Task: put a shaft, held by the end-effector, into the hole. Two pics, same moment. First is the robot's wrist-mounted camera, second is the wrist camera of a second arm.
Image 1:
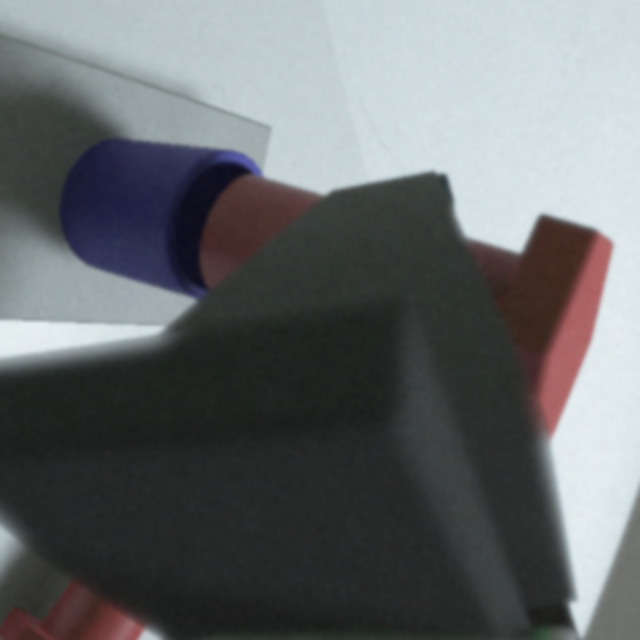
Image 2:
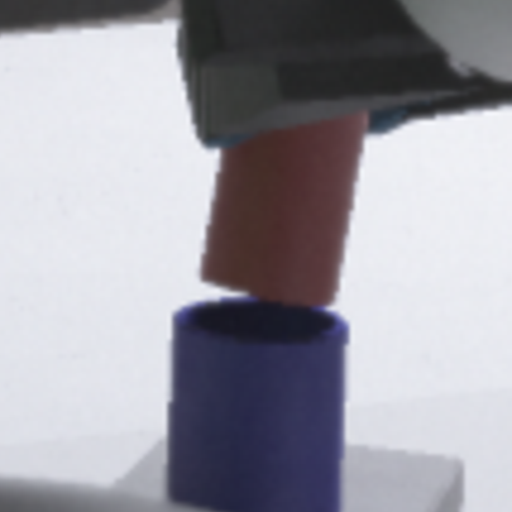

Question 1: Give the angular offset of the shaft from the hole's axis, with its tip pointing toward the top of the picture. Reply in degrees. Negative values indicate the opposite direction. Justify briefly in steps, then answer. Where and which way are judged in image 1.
Tip at (241, 236)
30 mm back along its center line: (429, 299)
If it were straight, that would be at (423, 273)
The difference has a component of 24.8 px toward the bottom of the picture
At about 8.02 px/mm, that's 24.8 / 8.02 = 3.1 mm
Its rear end leans asin(3.1 / 30) = 6° that way, so its tip points toward the top of the picture
Final answer: 6

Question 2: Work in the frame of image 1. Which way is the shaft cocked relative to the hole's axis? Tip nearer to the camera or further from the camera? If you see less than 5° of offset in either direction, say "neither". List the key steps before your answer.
If it were straight, the shaft would be seen about 48° from end-on
It's seen about 56° from end-on
Its rear end leans 56 - 48 = 8° further from the camera, so its tip points nearer to the camera
Final answer: Nearer

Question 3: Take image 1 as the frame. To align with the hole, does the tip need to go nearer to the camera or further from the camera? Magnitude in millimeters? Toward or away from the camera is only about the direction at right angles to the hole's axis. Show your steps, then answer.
Image 1: tip at (241, 236), hole at (224, 226)
Image 2: tip at (267, 289), hole at (260, 318)
Let g be the gap along the axis, d the offset away from image 1's camera, and s the offset downward in image 1
s ≈ 0.8 mm
In image 1 it looks 2.8 mm out along the axis: 0.73 g + 0.68 d = 2.8
In image 2 it looks 3.7 mm out along the axis: 0.97 g + 0.24 d - 0.07 s = 3.7
Solving: g = 3.9 mm, d = -0.1 mm
Final answer: Further, 0.1 mm
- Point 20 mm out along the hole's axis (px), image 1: (333, 249)
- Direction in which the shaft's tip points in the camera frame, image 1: [-0.88, -0.28, 0.38]
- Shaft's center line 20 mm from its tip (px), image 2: (294, 135)
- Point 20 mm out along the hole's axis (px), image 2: (266, 164)
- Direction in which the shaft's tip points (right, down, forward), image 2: [-0.18, 0.98, -0.04]
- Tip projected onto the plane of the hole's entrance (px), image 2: (265, 319)
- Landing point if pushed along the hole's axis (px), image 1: (222, 231)

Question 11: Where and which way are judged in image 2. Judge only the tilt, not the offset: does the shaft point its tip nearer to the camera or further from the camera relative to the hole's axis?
Nearer

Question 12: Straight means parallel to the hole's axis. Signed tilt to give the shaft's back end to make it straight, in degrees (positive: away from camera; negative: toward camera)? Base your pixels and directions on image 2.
-6°
